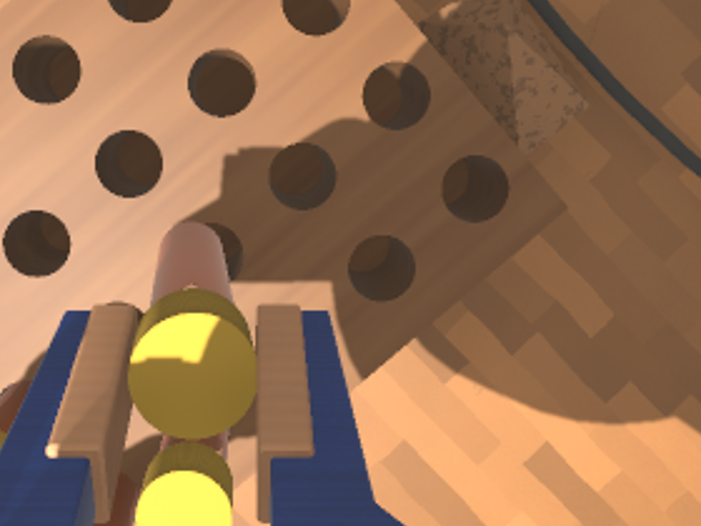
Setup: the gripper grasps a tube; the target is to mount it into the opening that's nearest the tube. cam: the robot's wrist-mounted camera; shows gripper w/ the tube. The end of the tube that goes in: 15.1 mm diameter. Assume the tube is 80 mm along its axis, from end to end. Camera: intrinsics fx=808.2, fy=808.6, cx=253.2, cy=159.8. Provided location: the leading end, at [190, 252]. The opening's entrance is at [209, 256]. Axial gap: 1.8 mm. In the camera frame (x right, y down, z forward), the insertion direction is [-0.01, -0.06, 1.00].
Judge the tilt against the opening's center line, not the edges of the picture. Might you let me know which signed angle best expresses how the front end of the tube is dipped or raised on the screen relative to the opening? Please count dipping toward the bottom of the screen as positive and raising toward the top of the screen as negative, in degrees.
-2°

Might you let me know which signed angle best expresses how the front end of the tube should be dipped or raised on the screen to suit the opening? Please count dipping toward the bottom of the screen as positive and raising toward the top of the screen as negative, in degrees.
+2°

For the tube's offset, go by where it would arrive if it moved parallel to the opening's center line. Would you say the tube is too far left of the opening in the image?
Yes

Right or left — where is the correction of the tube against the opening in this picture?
Right

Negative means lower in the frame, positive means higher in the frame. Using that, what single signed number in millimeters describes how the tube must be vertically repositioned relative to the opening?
-1.2 mm

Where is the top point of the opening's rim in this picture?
[209, 222]

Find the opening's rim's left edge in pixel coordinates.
[176, 256]

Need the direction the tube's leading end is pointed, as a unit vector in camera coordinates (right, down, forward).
[-0.08, -0.10, 0.99]

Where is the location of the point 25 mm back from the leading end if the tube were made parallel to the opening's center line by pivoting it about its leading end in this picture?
[182, 274]

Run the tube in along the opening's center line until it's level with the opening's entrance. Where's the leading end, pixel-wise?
[191, 251]
